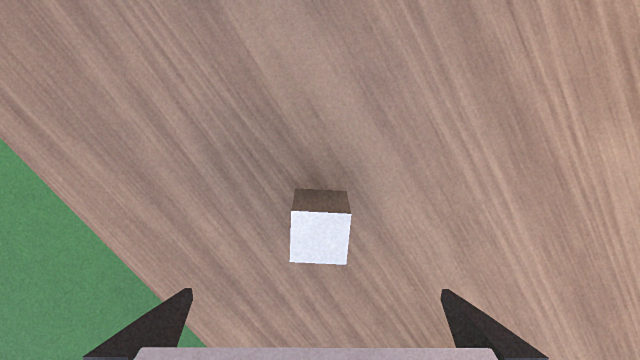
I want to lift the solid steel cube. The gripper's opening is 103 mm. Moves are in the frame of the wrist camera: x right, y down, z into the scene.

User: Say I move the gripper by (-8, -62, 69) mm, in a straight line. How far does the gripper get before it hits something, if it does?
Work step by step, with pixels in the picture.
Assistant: Path of the gripper's tip: (317, 293) to (304, 155)
Height above the table: 114 mm to 28 mm
Nothing is in the way.
Answer: All the way

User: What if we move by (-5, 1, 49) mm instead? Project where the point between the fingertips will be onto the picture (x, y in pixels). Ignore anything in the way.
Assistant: (308, 264)

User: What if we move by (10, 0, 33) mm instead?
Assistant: (337, 271)

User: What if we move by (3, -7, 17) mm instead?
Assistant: (324, 266)

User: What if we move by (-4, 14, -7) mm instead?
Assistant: (306, 333)
